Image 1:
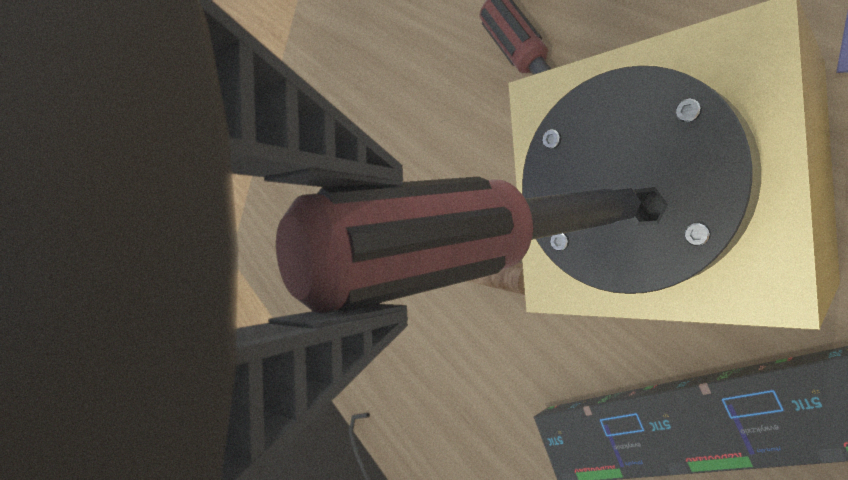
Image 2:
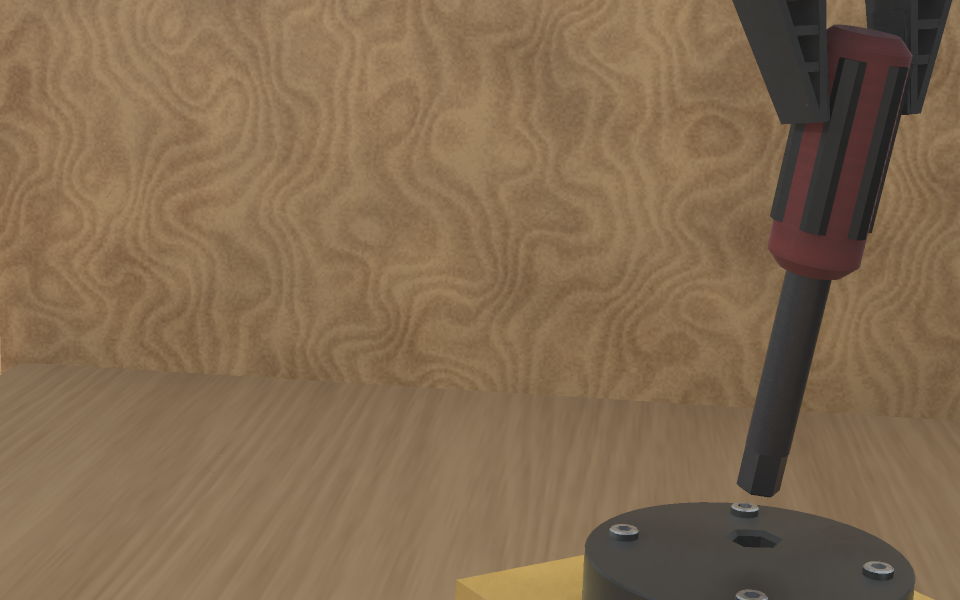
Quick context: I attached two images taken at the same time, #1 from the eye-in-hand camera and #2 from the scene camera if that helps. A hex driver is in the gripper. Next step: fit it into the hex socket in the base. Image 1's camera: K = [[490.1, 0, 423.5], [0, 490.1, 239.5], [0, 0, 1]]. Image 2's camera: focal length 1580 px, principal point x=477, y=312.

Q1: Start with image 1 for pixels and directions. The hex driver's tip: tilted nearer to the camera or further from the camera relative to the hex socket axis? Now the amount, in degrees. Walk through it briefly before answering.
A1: If it were straight, the hex driver would be seen about 21° from end-on
It's seen about 29° from end-on
Its rear end leans 29 - 21 = 8° further from the camera, so its tip points nearer to the camera
=> 8 deg nearer
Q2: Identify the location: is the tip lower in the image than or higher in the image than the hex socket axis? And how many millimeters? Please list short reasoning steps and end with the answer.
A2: Tip at x=625, y=203, hex socket at x=645, y=206
Gap along the axis ≈ 12.2 mm
Pushed straight in, it lands at x=640, y=202
Its miss has a component of 4.0 px toward the top of the picture
Scale that way ≈ 3.27 px/mm
Offset = 4.0 / 3.27 = 1.2 mm
=> 1.2 mm higher
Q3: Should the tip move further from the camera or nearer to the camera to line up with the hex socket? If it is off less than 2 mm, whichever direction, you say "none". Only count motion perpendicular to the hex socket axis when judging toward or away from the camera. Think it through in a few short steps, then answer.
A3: Image 1: tip at x=625, y=203, hex socket at x=645, y=206
Image 2: tip at x=757, y=489, hex socket at x=753, y=538
Let g be the gap along the axis, d the offset away from image 1's camera, and s the offset downward in image 1
s ≈ -1.2 mm
In image 1 it looks 5.2 mm out along the axis: 0.32 g + 0.95 d + 0.01 s = 5.2
In image 2 it looks 10.8 mm out along the axis: 0.94 g - 0.26 d + 0.21 s = 10.8
Solving: g = 12.1 mm, d = 1.4 mm
=> none
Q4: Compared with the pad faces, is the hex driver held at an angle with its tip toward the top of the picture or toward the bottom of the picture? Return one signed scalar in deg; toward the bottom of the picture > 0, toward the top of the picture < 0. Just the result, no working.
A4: -6
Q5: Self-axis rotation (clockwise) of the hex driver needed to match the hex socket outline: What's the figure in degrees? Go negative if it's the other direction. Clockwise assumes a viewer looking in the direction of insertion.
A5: -1
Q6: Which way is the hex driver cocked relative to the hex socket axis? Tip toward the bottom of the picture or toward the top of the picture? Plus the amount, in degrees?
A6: 4 deg up
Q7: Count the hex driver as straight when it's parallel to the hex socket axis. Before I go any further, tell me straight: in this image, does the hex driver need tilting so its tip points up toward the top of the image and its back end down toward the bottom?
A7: No
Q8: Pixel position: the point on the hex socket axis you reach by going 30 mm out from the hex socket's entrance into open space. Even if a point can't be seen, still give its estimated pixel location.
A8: x=605, y=208
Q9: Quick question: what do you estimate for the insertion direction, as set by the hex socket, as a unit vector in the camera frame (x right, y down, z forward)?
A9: [0.68, -0.07, 0.73]
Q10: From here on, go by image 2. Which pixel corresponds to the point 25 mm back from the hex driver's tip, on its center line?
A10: x=782, y=385
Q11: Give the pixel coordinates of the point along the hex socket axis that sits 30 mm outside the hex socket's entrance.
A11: x=764, y=409
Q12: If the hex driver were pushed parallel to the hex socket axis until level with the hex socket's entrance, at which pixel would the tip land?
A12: x=753, y=541
